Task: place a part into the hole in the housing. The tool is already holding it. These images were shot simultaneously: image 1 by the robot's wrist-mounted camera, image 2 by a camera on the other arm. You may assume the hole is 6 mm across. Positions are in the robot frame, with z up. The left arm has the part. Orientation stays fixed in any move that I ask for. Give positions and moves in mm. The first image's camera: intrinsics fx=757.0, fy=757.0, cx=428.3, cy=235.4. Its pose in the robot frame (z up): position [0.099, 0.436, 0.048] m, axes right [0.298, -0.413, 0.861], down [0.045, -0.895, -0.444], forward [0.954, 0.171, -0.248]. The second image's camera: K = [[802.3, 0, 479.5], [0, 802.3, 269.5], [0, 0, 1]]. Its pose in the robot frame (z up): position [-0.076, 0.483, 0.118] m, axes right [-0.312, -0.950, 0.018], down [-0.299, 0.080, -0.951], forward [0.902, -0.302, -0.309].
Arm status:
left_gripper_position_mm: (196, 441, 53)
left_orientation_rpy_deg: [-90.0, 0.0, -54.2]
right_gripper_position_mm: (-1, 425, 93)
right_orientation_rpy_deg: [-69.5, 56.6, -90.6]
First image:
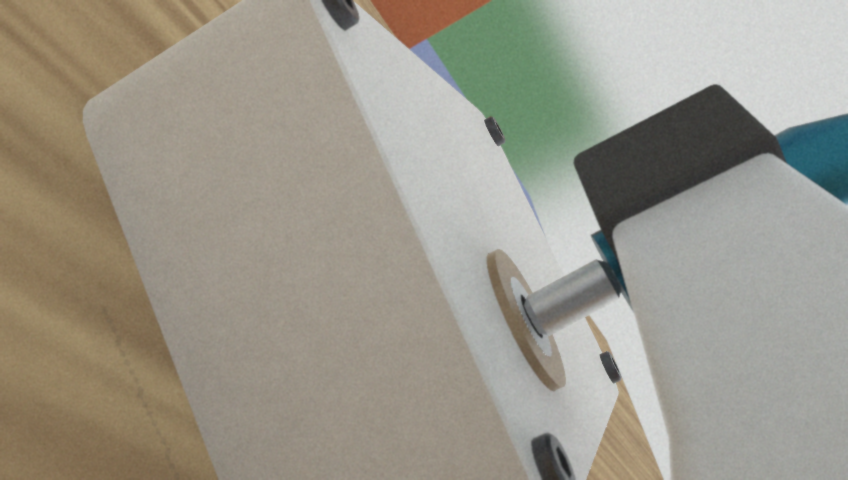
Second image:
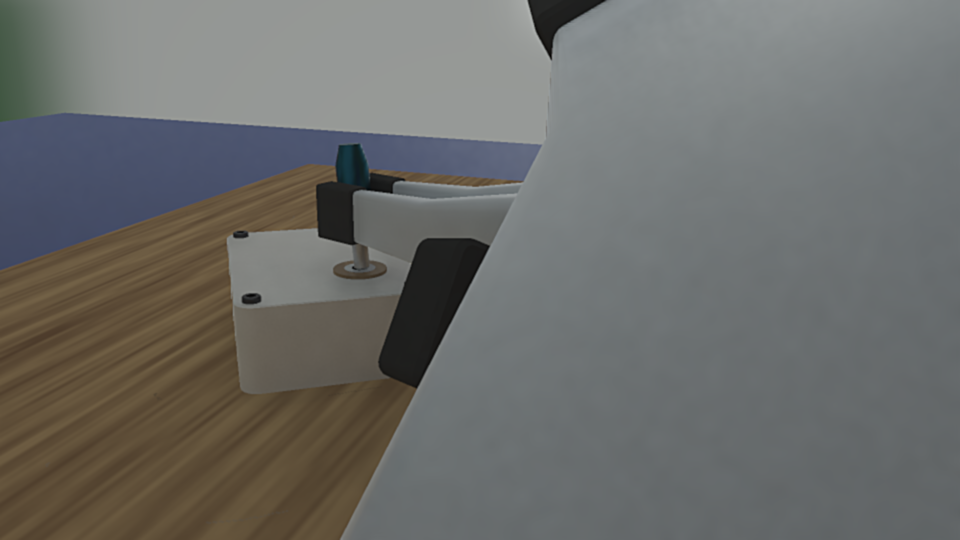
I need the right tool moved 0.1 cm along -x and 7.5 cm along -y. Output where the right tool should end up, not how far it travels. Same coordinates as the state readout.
(-2, 350, 93)
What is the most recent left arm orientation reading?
[-90.0, 0.0, -54.2]
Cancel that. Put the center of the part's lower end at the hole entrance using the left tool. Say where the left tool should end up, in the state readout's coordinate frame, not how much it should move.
(198, 441, 53)
